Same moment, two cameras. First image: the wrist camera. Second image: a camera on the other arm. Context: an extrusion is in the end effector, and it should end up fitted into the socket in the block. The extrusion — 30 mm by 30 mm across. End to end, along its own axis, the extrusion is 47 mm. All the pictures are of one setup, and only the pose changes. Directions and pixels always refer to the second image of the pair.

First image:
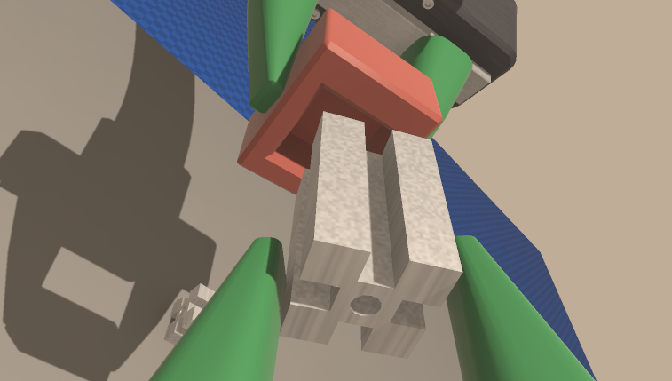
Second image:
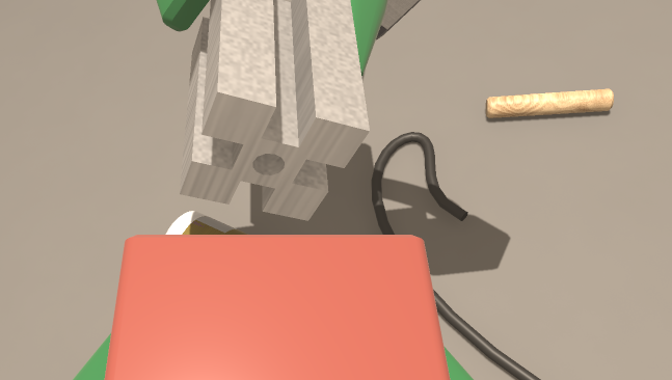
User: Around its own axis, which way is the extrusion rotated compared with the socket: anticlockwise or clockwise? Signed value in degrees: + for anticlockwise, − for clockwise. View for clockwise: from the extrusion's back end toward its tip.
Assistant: 19
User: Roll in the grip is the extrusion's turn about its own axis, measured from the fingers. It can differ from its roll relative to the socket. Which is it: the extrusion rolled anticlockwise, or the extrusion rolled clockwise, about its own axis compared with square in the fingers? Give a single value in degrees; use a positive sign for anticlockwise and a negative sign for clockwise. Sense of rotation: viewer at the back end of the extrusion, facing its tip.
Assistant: -18

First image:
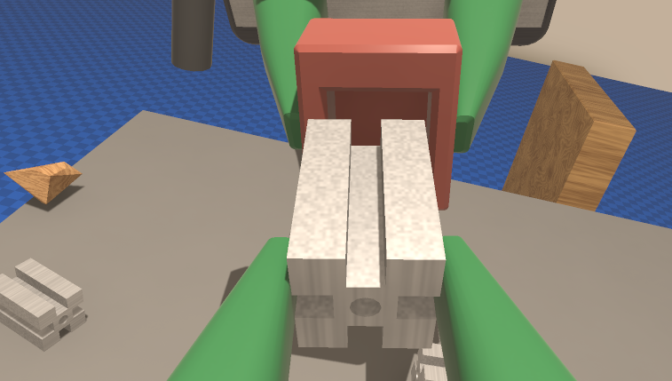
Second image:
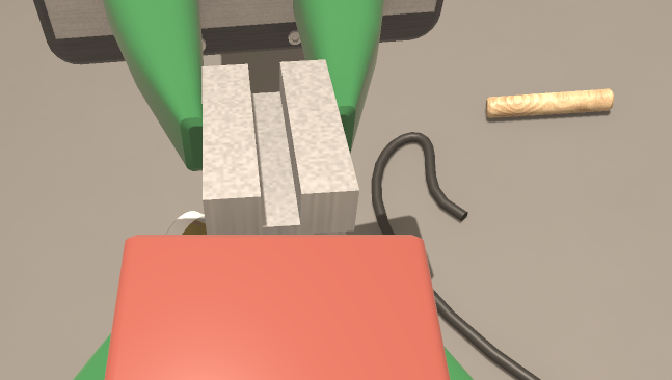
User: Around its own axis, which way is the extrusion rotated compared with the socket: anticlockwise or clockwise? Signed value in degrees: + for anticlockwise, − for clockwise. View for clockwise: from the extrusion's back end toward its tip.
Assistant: -1
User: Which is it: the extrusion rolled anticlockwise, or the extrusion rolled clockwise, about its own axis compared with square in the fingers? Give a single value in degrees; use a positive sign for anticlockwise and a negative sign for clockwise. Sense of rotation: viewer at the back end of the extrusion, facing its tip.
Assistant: 0

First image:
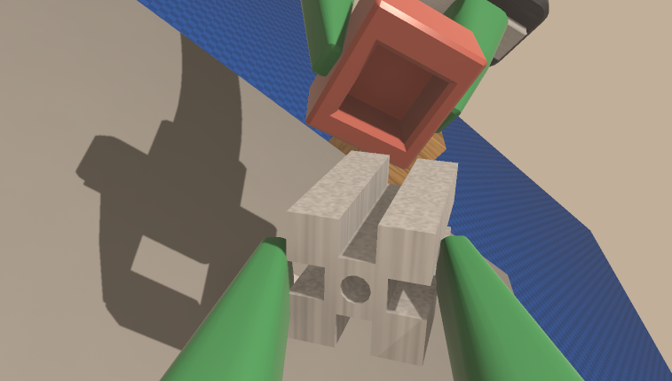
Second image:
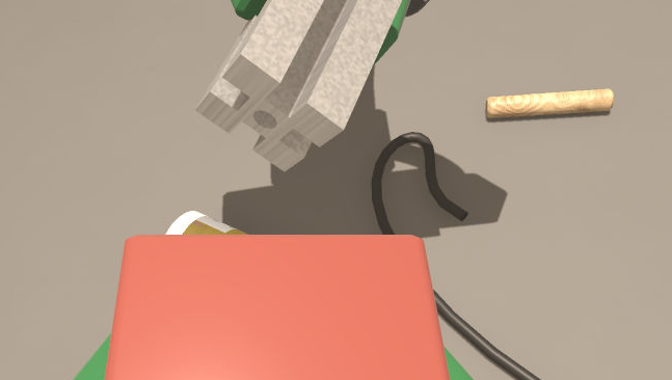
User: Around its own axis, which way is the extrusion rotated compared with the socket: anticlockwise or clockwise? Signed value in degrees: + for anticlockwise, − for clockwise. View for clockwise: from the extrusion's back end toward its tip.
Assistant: 30
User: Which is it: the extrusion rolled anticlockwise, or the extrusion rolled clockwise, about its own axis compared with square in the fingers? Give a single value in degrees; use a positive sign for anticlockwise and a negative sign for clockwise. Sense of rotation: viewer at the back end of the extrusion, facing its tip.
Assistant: -3
